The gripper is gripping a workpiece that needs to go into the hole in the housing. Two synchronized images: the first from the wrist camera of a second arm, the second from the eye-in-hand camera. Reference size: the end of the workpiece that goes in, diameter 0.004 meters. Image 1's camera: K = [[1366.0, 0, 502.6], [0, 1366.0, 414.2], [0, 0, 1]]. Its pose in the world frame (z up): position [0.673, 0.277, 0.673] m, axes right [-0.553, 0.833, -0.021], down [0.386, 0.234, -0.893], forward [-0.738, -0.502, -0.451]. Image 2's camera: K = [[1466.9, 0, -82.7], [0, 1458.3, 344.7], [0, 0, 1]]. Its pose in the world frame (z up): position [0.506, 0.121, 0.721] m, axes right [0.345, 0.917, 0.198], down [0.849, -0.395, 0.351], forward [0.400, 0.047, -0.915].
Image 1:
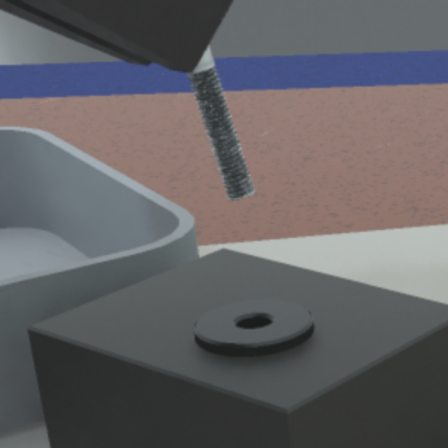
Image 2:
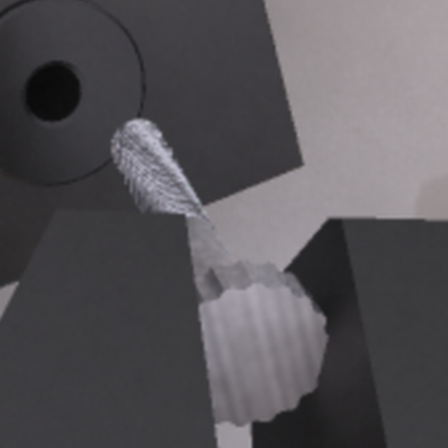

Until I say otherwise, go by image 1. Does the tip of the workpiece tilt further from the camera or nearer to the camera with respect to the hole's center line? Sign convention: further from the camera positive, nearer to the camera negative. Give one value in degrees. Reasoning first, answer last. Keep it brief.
If it were straight, the workpiece would be seen about 73° from end-on
It's seen about 76° from end-on
Its tail end leans 76 - 73 = 3° further from the camera, so its tip points nearer to the camera
So: -3

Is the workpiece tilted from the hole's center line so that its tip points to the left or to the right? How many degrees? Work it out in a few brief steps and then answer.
Tip at x=241, y=195
10 mm back along its center line: x=218, y=124
If it were straight, that would be at x=233, y=122
The difference has a component of 15.0 px to the left
At about 7.64 px/mm, that's 15.0 / 7.64 = 2.0 mm
Its tail end leans asin(2.0 / 10) = 12° that way, so its tip points to the right
So: Right, 12 deg

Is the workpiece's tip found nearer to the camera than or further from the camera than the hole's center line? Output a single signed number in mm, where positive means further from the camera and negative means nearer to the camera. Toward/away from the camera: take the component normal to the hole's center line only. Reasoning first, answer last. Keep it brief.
Image 1: tip at x=241, y=195, hole at x=253, y=320
Image 2: tip at x=135, y=142, hole at x=55, y=94
Let g be the gap along the axis, d the offset away from image 1's camera, and s the offset to the right in image 1
s ≈ 0.3 mm
In image 1 it looks 17.1 mm out along the axis: 0.93 g + 0.38 d = 17.1
In image 2 it looks 7.2 mm out along the axis: 0.34 g - 0.92 d - 0.17 s = 7.2
Solving: g = 18.8 mm, d = -0.9 mm
So: -0.9
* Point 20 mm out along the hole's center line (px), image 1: x=238, y=185
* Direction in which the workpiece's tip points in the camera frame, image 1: [0.22, 0.87, 0.43]
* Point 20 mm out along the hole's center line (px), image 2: x=130, y=145
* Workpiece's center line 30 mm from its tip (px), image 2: x=237, y=335
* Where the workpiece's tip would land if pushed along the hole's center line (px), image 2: x=64, y=95
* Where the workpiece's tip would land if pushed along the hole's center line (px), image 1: x=255, y=322

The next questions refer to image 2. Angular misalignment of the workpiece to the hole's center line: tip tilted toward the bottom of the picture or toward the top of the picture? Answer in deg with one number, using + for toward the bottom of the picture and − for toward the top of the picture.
-9
